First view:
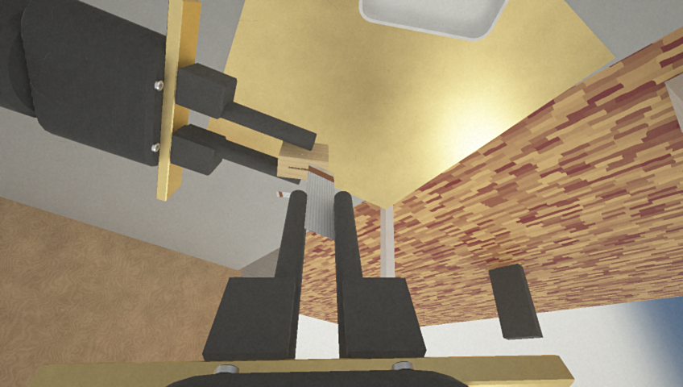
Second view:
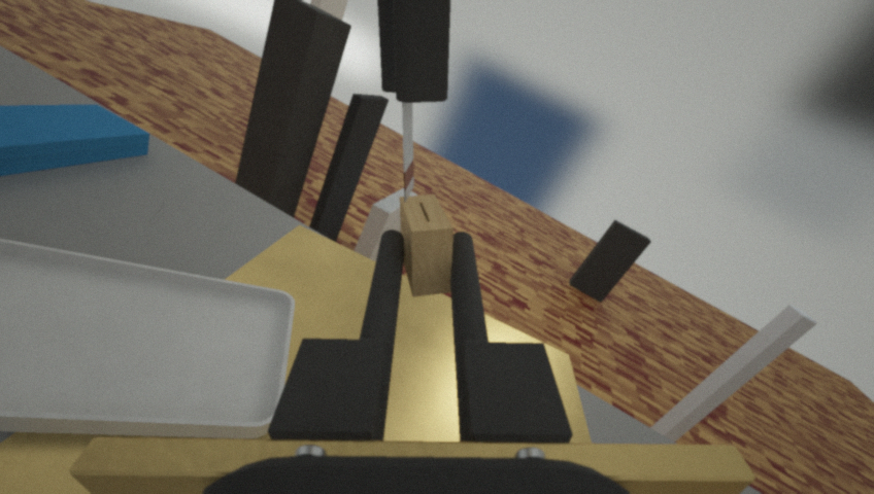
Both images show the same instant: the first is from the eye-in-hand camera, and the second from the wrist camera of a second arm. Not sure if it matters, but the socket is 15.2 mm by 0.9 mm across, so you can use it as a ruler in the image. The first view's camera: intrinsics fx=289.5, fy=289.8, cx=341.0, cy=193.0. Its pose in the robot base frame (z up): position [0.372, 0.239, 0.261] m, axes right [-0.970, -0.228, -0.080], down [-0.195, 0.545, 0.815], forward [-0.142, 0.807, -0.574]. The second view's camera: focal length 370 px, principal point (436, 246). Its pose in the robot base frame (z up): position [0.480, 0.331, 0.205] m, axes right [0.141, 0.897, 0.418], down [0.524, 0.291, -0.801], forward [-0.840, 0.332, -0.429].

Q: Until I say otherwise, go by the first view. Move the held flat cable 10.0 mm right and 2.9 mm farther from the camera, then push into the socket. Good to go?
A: Not yet. That move goes the wrong way. Roll the held flat cable 20° counterclockwise, as seen from its rear end. Shift the held flat cable 10.0 mm left and 2.9 mm farther from the camera. Then guide it straight in.
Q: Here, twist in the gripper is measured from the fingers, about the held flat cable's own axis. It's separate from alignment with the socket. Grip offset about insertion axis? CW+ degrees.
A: +26°
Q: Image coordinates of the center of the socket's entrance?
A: (302, 169)
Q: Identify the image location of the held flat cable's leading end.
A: (321, 168)
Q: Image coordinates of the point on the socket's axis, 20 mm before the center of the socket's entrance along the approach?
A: (299, 188)
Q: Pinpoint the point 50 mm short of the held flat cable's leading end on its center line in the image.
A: (320, 227)
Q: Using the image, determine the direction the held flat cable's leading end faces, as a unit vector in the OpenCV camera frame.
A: [-0.05, -0.54, 0.84]
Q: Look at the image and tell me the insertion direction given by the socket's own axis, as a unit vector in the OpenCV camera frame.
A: [-0.05, -0.54, 0.84]
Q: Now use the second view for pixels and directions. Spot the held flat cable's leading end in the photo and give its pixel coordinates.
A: (409, 194)
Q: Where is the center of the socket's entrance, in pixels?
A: (424, 211)
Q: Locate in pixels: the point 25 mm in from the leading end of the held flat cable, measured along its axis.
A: (407, 118)
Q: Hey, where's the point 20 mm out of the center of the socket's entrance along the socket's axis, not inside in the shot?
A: (424, 149)
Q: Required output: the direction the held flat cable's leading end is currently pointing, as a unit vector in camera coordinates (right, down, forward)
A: [-0.02, 0.87, 0.50]
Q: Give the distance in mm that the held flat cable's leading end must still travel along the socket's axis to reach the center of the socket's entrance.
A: 2.2 mm
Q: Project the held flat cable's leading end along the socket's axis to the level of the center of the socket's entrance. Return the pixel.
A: (409, 200)
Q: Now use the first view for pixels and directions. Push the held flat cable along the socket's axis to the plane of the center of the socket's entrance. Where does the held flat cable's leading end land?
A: (321, 166)
